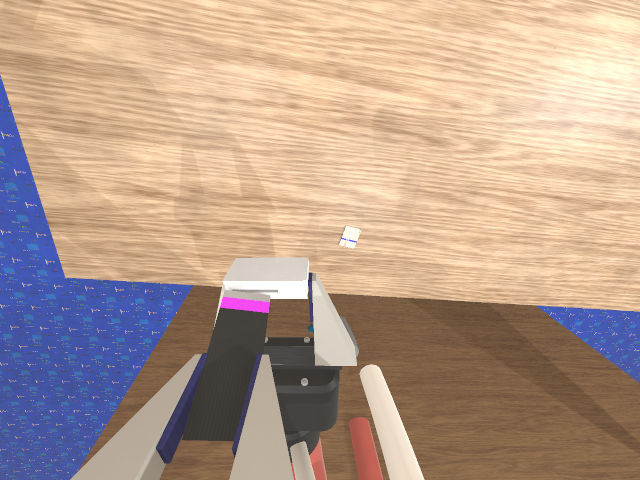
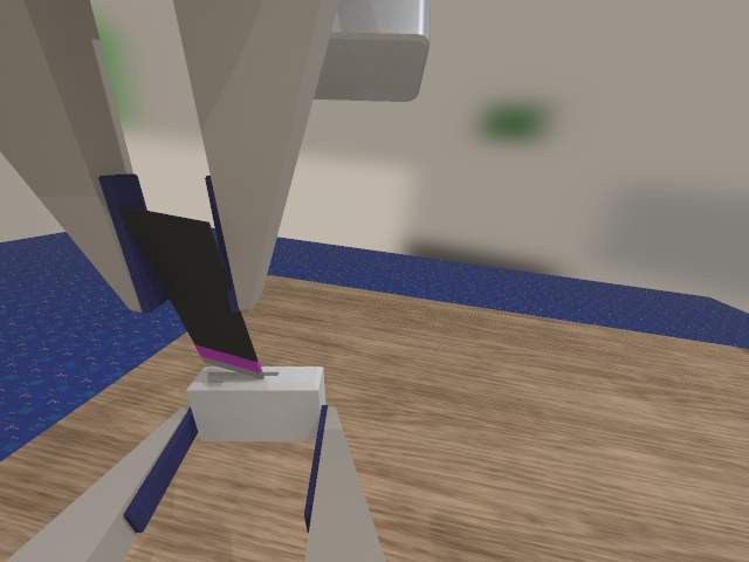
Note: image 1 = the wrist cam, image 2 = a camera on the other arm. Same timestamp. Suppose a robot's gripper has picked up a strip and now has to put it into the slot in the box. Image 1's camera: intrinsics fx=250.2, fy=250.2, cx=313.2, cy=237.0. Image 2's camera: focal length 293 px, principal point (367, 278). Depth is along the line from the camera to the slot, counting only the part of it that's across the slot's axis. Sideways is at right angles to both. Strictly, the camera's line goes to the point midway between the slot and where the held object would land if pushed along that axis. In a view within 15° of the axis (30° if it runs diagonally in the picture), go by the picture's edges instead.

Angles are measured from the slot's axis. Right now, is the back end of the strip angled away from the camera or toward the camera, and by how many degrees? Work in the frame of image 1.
Away from the camera, 15 degrees

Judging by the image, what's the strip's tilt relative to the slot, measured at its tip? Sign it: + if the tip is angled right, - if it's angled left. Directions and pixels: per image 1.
-9°

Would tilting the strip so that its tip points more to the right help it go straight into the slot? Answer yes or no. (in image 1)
yes

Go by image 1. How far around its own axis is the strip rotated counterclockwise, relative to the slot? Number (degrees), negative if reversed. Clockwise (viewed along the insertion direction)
-15

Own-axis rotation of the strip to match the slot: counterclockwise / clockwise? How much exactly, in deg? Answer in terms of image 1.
counterclockwise, 15°

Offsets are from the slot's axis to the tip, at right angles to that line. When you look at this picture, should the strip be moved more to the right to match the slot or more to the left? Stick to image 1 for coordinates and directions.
right

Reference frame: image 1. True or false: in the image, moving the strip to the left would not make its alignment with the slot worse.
False

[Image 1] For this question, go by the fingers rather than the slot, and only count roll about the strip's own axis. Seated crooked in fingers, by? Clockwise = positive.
+16°
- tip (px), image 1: (248, 293)
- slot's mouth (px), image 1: (255, 291)
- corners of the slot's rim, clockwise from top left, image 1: (232, 290), (277, 289), (278, 292), (232, 292)
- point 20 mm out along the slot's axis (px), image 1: (244, 319)
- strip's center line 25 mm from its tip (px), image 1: (238, 341)
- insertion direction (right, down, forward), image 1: [0.03, -0.44, 0.90]
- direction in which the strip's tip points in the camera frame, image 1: [-0.01, -0.69, 0.72]
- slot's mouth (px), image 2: (243, 373)
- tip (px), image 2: (233, 369)
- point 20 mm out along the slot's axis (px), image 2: (233, 324)
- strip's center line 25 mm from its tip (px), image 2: (211, 321)
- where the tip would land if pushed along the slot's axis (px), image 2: (234, 373)
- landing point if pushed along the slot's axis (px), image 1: (248, 291)
